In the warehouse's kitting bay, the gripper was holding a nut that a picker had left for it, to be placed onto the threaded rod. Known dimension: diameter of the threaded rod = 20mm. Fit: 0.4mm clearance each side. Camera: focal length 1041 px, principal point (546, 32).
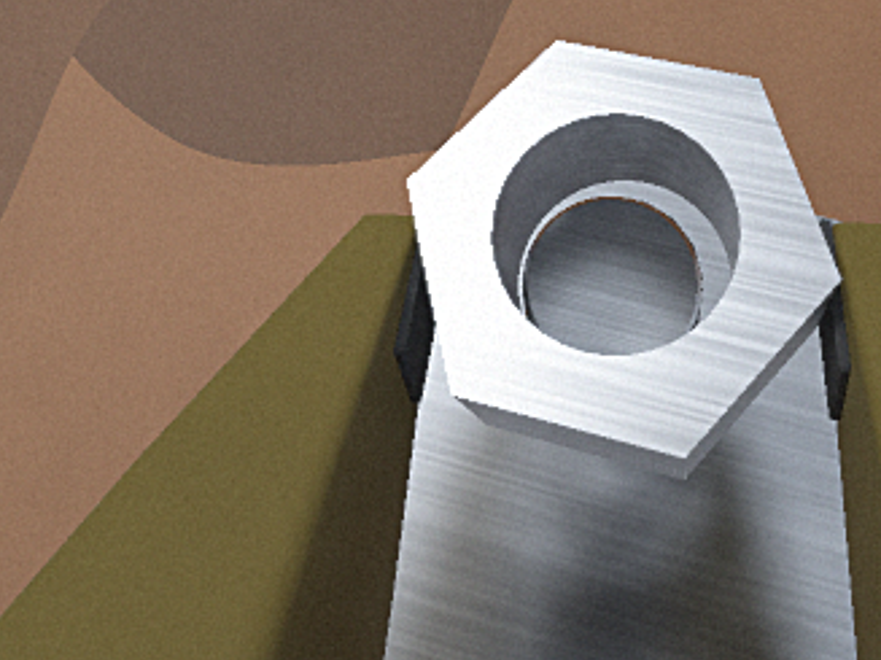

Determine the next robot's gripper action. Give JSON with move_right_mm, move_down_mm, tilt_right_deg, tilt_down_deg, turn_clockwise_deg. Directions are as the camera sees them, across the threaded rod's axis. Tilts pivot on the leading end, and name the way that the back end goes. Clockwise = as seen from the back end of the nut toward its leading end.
{"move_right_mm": -0.9, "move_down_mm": -2.3, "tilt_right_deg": 5, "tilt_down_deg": 1, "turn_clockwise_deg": 0}

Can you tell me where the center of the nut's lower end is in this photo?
(624, 281)

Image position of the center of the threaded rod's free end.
(611, 281)

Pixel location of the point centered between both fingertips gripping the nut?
(624, 242)

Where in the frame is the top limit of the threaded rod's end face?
(609, 199)

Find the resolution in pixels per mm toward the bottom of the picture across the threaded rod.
9.4

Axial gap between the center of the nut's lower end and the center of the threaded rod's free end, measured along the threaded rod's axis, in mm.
Hard to tell when looking along the axis: about 7 to 19 mm. A look from the side would help.

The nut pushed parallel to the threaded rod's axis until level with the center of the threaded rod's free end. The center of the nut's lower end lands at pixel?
(621, 303)

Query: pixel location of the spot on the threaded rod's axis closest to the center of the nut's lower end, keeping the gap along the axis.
(614, 257)

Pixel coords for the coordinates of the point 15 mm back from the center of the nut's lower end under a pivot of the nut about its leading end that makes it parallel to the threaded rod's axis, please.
(629, 237)
